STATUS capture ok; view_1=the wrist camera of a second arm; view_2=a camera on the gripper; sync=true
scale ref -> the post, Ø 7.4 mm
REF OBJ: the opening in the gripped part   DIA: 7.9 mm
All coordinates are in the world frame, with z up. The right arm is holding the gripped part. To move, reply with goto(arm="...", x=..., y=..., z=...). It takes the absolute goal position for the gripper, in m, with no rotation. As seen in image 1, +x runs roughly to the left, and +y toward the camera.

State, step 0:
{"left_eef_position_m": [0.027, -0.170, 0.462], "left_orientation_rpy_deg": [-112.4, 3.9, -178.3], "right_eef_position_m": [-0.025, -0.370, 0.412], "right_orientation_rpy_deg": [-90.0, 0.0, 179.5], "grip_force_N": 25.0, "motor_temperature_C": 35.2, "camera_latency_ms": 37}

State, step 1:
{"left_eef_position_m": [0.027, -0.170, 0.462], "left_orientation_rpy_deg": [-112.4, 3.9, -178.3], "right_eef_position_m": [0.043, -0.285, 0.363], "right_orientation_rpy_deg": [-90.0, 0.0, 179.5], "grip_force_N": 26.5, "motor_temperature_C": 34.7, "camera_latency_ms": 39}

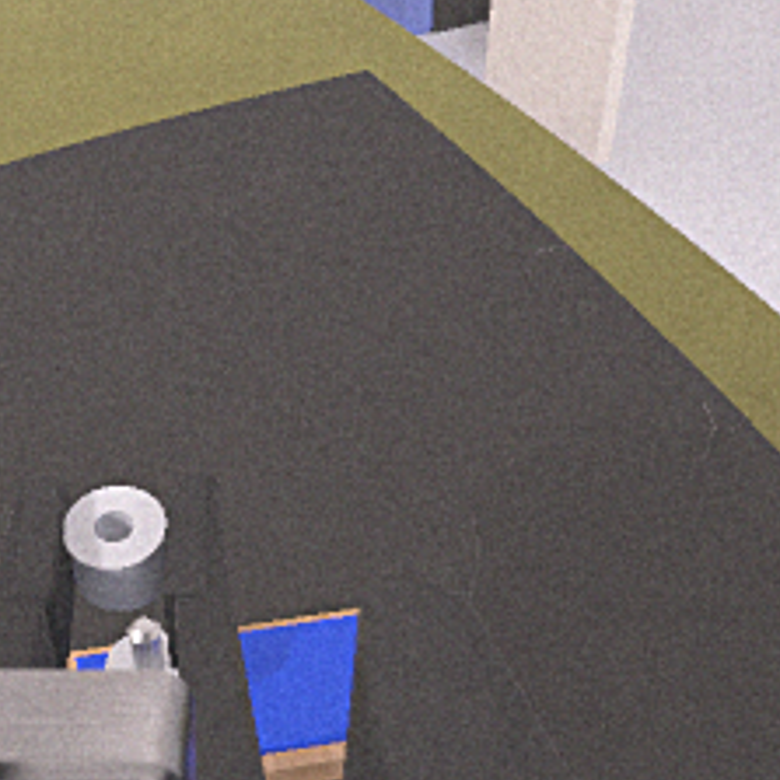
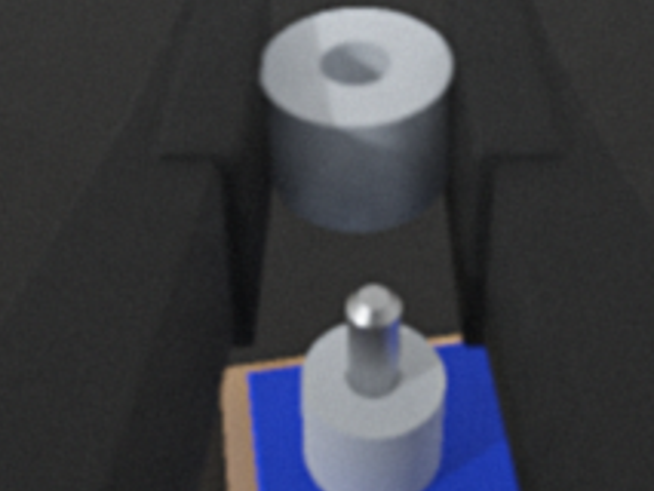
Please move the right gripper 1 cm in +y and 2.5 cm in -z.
goto(arm="right", x=0.043, y=-0.275, z=0.338)
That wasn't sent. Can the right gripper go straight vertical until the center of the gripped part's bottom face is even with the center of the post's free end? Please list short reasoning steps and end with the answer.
Now at [0.043, -0.285, 0.363]
Move by [0.000, 0.000, -0.028]
x: 0.043 + 0.000 = 0.043
y: -0.285 + 0.000 = -0.285
z: 0.363 - 0.028 = 0.335
So: goto(arm="right", x=0.043, y=-0.285, z=0.335)
